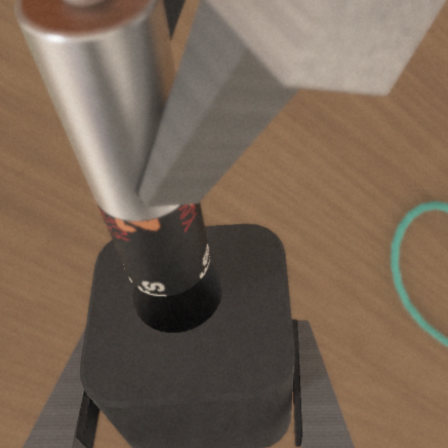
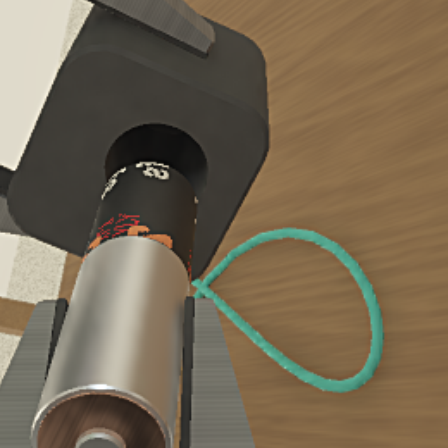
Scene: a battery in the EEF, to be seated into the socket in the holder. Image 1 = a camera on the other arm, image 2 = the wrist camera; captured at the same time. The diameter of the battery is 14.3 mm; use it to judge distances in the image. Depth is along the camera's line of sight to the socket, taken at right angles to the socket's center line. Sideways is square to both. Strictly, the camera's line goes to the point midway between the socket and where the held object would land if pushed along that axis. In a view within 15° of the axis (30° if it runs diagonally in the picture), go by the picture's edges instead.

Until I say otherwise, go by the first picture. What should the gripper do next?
It's lined up and straight, so slide it straight in.
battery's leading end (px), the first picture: [168, 259]
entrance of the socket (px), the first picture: [177, 291]
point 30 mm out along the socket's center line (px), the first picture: [147, 190]
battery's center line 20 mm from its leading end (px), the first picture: [145, 185]
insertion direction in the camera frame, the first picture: [0.01, 0.60, 0.80]
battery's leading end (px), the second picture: [149, 204]
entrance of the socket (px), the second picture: [156, 170]
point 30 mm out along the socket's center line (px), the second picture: [135, 273]
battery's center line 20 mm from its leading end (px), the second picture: [134, 278]
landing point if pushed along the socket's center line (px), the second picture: [156, 170]
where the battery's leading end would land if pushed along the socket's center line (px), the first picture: [177, 291]
